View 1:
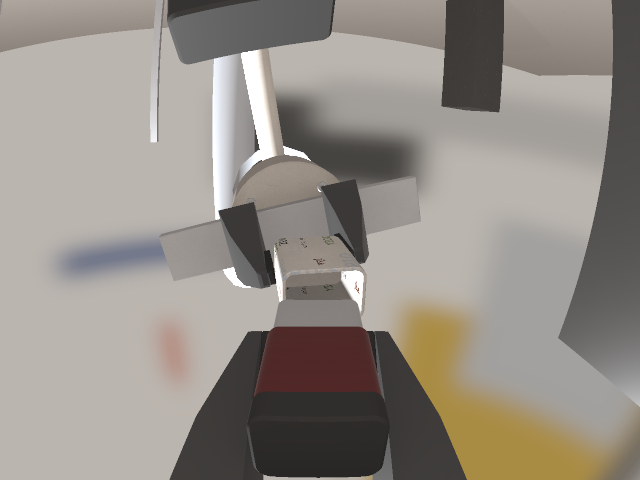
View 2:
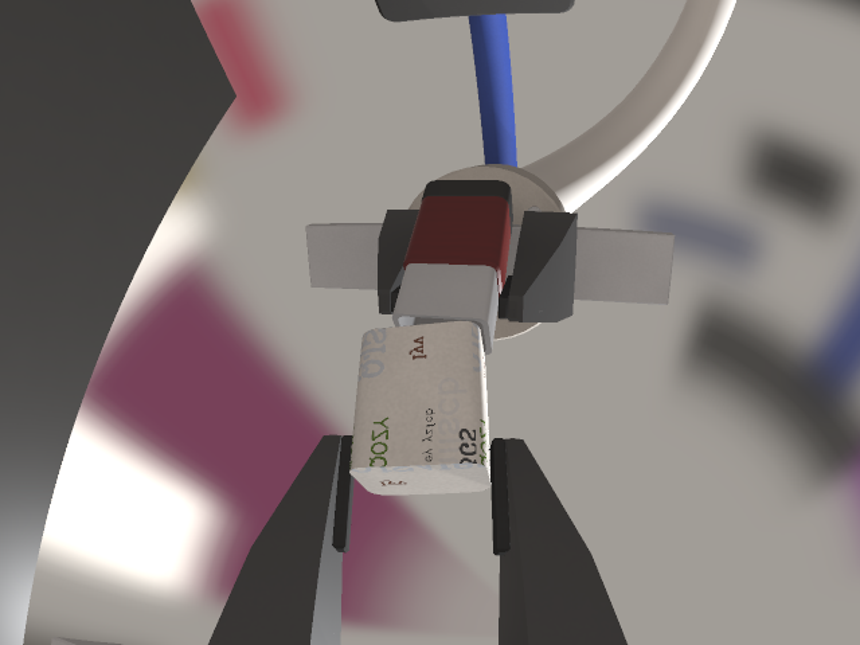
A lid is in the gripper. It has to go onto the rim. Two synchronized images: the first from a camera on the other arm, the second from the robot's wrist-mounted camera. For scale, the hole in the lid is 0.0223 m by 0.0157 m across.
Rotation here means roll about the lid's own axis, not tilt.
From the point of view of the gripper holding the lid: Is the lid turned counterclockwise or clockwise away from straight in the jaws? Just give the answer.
counterclockwise
